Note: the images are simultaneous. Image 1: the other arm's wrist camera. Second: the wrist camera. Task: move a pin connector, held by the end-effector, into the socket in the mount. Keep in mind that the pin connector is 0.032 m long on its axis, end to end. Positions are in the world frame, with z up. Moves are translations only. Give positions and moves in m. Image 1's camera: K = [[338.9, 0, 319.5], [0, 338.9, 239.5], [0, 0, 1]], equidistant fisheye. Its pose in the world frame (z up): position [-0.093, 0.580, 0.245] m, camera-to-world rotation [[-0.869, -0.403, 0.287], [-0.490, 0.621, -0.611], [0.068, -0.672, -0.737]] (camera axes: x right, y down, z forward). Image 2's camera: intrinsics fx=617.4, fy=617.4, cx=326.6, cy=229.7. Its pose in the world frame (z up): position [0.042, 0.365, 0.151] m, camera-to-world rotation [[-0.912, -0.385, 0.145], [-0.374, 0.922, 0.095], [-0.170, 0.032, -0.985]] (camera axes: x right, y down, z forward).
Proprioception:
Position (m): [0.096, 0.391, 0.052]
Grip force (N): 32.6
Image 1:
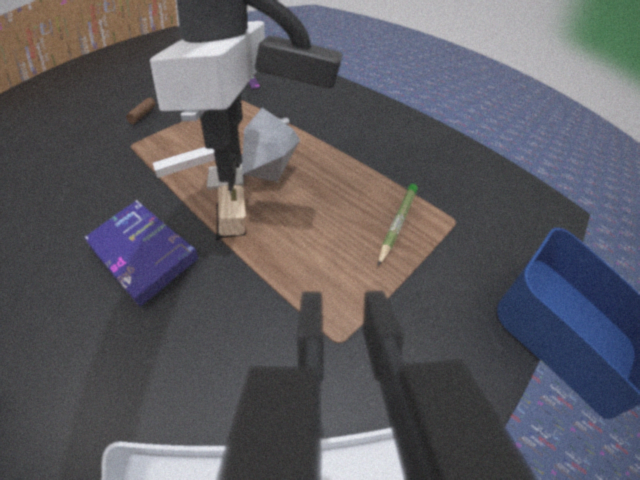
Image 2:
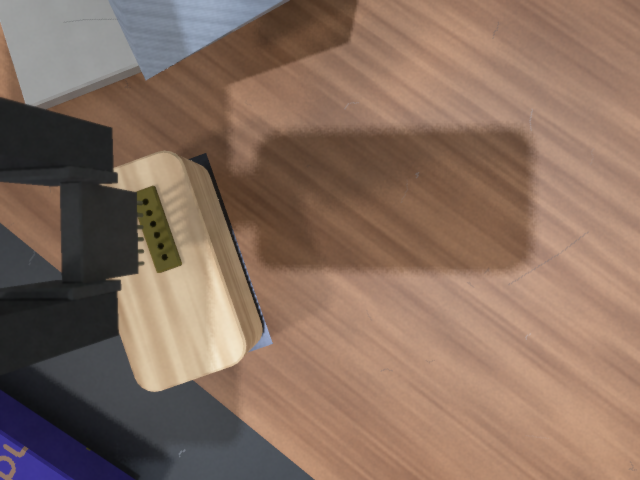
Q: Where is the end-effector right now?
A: [0.096, 0.391, 0.052]

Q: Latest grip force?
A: 32.6 N
